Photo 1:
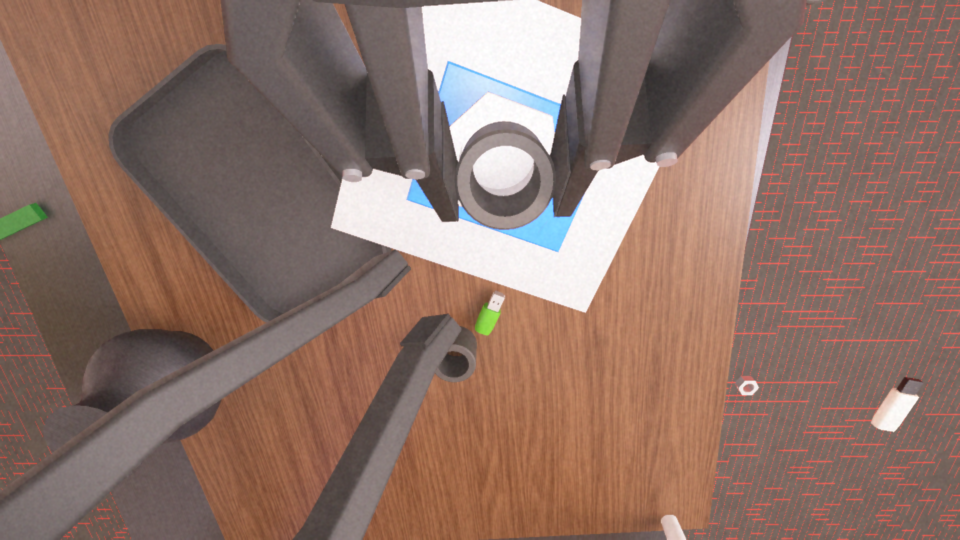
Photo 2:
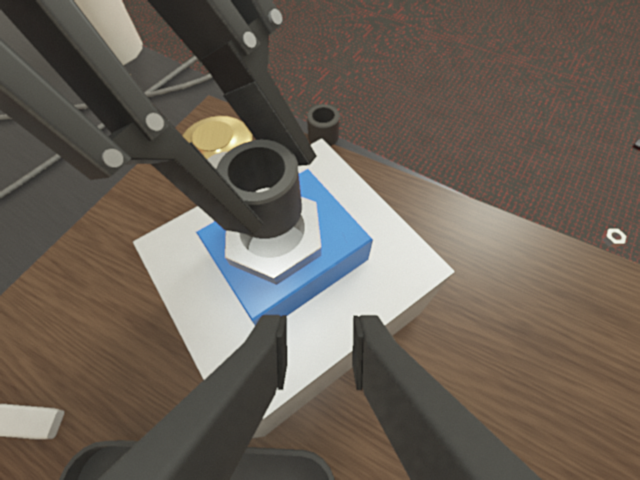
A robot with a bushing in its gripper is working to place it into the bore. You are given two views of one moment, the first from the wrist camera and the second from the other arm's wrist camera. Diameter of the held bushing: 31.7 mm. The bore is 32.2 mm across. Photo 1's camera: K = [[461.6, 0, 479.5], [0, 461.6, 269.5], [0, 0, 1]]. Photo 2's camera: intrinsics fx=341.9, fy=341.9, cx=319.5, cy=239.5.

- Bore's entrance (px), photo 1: (499, 161)
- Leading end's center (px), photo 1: (503, 166)
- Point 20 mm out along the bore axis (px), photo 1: (500, 171)
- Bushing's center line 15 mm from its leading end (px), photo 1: (504, 174)
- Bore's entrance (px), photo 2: (272, 228)
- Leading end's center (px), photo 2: (267, 208)
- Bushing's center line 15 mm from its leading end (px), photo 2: (261, 188)
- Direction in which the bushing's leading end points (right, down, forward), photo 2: [0.02, 0.47, 0.88]
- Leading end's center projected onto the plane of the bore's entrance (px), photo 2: (272, 225)
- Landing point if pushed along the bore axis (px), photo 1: (502, 159)
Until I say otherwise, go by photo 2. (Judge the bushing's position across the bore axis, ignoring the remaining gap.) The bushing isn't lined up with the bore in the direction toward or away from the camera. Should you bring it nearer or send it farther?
Nearer
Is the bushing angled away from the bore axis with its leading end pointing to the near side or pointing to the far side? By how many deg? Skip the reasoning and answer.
0.6° to the far side
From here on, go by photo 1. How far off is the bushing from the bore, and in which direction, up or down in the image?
0.9 mm up
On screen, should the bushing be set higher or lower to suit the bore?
lower
